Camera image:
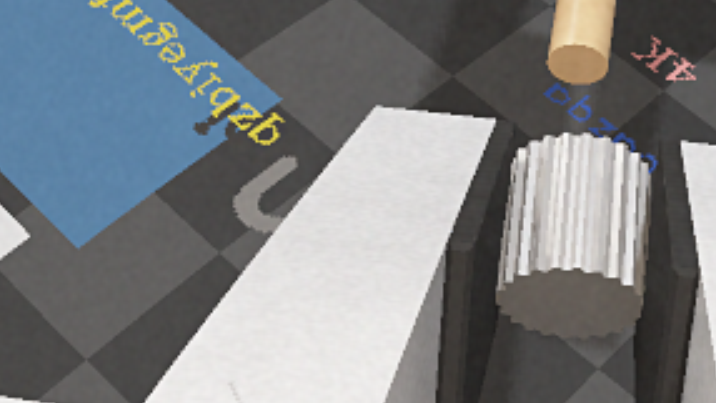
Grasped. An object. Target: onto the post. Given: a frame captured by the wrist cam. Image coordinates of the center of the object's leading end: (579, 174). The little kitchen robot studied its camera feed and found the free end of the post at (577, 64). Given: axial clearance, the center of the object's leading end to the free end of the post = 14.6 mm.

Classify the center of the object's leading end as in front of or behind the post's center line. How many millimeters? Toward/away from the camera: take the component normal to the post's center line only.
0.3 mm behind
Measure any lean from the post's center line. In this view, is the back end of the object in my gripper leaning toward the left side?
No
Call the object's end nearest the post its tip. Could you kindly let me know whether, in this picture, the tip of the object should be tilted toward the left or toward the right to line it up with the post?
The tip should be tilted toward the right.
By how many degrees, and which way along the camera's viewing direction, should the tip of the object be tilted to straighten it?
3° away from the camera
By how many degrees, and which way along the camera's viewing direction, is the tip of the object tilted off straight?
3° toward the camera
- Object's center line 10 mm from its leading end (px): (573, 256)
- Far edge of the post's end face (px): (575, 84)
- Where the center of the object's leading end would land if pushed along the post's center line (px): (592, 68)
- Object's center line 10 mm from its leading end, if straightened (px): (570, 254)
